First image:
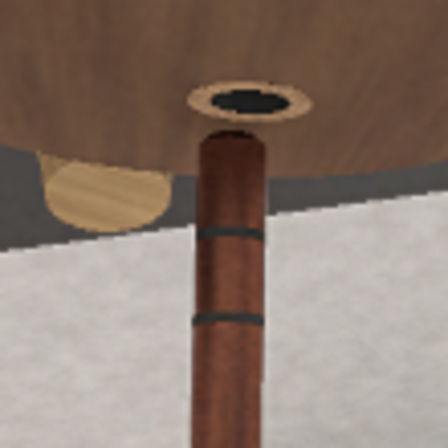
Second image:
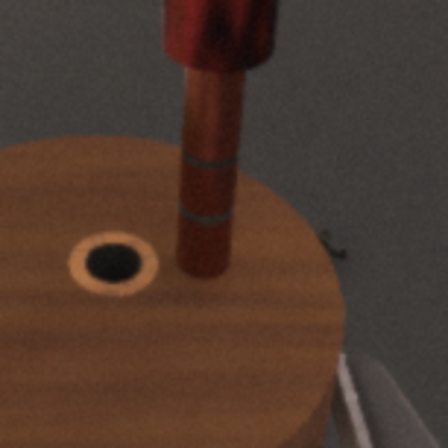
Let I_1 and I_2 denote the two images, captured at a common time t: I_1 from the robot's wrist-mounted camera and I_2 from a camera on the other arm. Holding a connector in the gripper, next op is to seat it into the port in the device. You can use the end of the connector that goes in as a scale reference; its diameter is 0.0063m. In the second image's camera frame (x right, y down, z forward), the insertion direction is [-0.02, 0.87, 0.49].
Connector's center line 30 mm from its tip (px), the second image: (217,43)
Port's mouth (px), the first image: (250,102)
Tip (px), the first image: (232,137)
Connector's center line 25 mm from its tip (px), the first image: (226,414)
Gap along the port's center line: 0.1 mm

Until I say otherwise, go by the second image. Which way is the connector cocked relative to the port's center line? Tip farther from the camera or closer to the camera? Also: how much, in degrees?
Closer, 1 deg
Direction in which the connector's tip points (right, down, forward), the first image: [0.01, -0.96, 0.27]
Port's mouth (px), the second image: (113,262)
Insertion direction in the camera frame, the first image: [0.03, -0.97, 0.26]
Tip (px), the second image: (202,266)

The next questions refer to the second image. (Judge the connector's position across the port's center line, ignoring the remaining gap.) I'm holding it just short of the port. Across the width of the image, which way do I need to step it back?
To the left.

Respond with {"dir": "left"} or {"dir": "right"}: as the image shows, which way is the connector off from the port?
{"dir": "right"}
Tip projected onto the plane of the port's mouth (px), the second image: (202,267)
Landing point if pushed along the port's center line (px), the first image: (232,135)
